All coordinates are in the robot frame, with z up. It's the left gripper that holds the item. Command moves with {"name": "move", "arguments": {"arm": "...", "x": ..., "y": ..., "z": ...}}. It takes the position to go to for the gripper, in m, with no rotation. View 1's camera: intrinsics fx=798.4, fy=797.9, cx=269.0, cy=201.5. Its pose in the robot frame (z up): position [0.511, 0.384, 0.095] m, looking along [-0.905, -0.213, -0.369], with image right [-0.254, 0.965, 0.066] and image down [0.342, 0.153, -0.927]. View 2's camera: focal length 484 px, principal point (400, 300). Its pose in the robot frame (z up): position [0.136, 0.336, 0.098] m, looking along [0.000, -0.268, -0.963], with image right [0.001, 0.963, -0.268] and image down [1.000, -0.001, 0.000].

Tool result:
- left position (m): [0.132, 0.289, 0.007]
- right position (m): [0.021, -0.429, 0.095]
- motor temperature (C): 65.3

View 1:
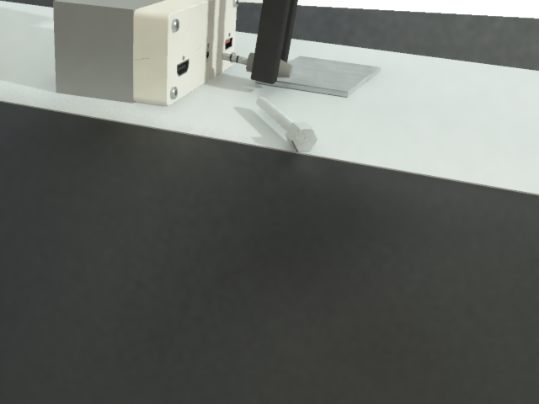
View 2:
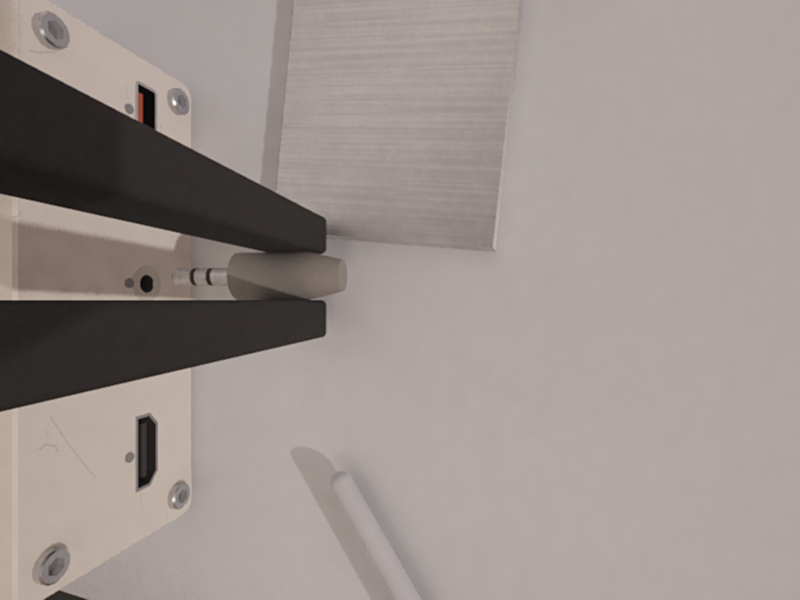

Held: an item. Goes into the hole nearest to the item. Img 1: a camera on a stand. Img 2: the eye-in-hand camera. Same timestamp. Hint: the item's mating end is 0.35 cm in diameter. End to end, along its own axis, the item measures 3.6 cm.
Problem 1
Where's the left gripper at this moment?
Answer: [0.132, 0.289, 0.007]
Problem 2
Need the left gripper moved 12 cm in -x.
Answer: {"name": "move", "arguments": {"arm": "left", "x": 0.012, "y": 0.289, "z": 0.007}}
